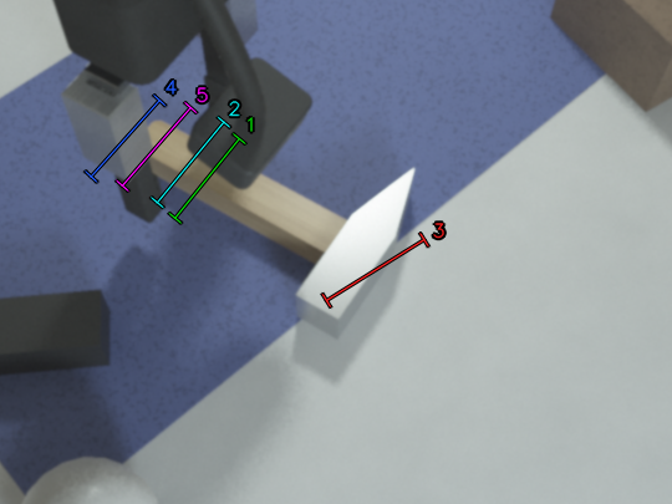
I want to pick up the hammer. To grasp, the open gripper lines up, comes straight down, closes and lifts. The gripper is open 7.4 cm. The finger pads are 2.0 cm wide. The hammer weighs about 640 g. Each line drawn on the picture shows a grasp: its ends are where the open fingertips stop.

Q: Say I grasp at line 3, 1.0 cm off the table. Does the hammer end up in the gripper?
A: No
